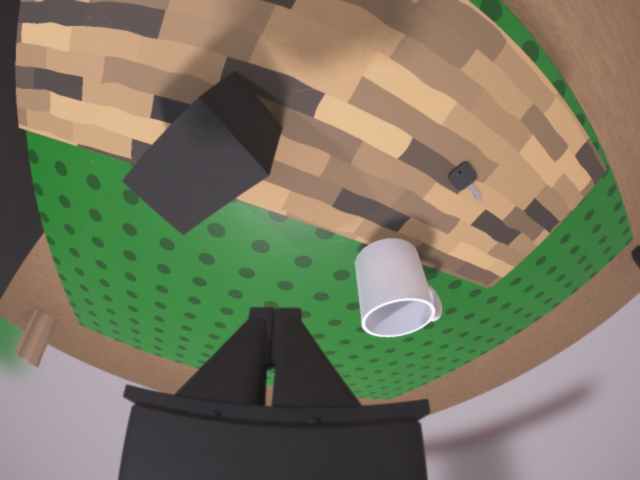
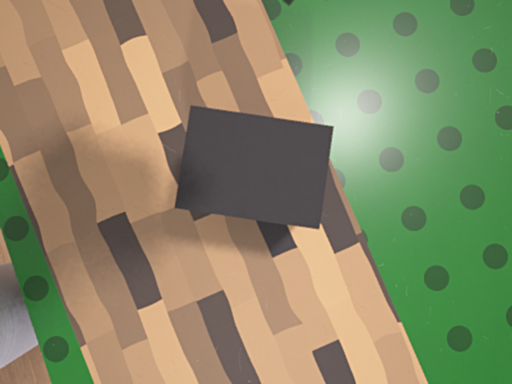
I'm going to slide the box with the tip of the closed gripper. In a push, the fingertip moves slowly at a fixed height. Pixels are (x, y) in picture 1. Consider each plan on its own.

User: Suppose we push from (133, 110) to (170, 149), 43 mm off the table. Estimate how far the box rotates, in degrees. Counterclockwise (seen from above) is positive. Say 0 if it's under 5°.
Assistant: 10

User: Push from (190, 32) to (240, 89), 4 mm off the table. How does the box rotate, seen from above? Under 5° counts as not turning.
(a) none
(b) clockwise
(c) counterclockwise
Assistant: b

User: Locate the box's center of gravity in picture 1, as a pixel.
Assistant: (206, 149)

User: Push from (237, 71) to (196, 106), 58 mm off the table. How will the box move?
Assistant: It slides, and turns counterclockwise by about 20° (seen from above).

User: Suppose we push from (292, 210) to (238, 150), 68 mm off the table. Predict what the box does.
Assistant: It slides, and turns counterclockwise by about 30° (seen from above).
